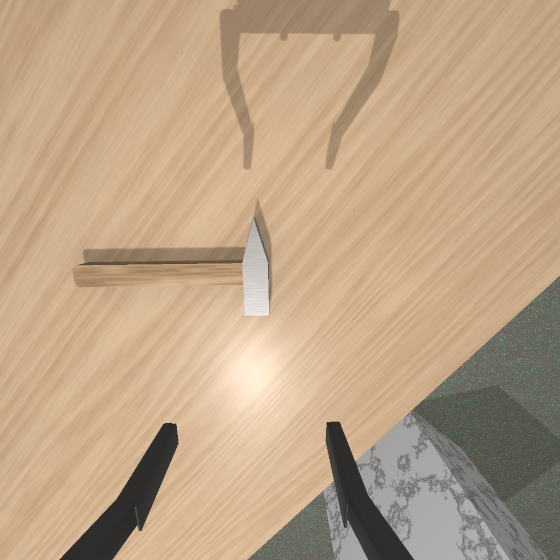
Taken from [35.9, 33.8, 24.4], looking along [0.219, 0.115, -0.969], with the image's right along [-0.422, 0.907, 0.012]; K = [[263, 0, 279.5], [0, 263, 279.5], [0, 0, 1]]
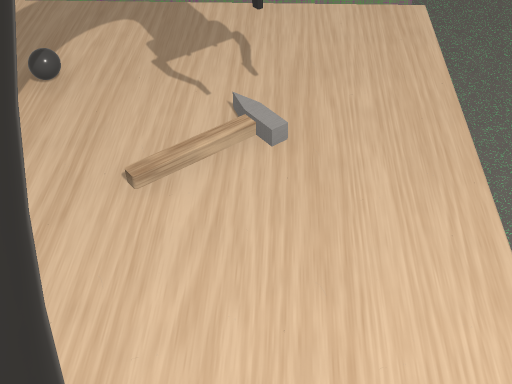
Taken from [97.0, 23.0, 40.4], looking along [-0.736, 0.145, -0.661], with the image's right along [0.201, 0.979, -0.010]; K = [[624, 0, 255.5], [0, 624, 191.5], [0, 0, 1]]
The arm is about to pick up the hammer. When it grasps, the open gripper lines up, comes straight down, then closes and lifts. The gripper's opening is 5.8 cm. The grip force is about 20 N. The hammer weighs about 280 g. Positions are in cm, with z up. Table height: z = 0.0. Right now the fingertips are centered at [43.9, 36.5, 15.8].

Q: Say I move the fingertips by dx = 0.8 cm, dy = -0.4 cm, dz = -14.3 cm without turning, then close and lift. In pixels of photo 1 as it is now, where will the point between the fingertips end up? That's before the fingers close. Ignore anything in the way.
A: [258, 311]

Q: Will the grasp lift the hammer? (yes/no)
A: yes
